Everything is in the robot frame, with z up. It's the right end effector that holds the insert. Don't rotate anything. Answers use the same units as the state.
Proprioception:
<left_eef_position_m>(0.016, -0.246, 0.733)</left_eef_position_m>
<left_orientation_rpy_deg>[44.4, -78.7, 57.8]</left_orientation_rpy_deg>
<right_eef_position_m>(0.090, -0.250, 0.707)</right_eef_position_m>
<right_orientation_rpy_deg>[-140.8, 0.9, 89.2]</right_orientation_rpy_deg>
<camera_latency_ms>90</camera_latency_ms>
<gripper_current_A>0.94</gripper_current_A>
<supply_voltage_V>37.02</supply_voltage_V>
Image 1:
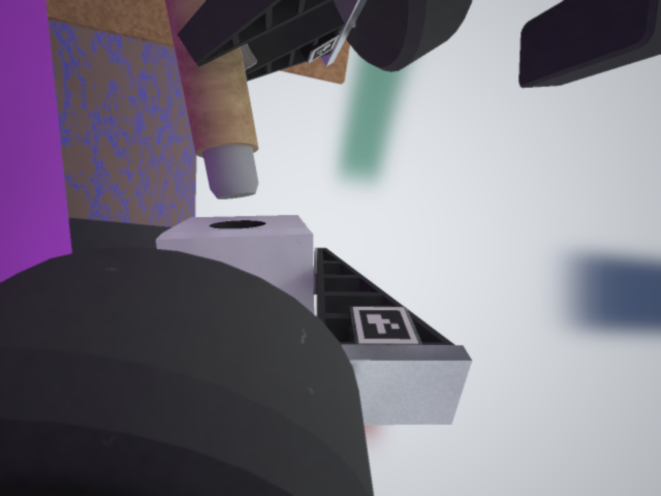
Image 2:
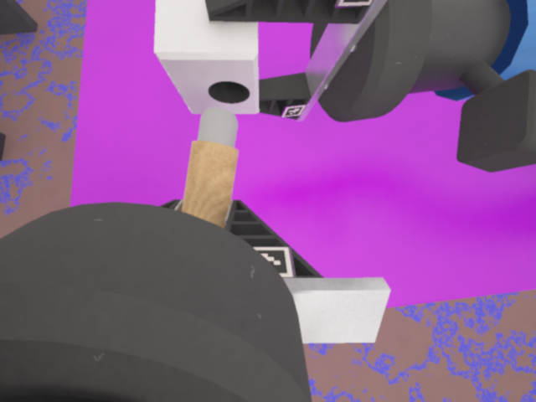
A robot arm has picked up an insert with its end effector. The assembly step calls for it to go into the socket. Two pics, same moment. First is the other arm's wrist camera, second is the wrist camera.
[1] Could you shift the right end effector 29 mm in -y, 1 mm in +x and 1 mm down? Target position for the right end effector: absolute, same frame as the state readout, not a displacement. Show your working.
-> Now at (0.090, -0.250, 0.707)
Move by (0.001, -0.029, -0.001)
x: 0.090 + 0.001 = 0.091
y: -0.250 - 0.029 = -0.279
z: 0.707 - 0.001 = 0.706
Final answer: (0.091, -0.279, 0.706)
